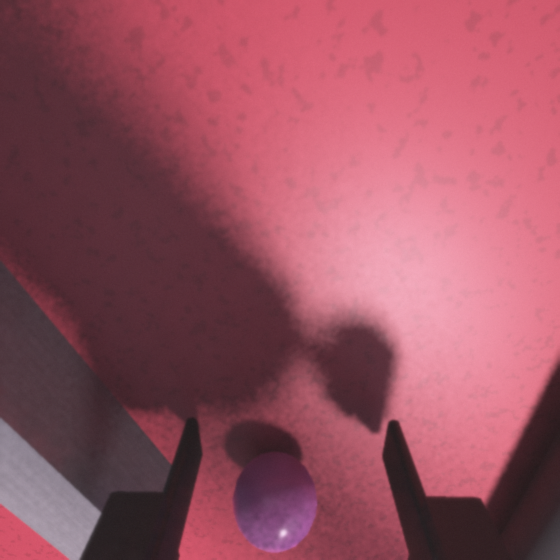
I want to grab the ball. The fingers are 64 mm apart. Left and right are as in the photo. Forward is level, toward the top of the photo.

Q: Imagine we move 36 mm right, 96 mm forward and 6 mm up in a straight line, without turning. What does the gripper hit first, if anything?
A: Nothing
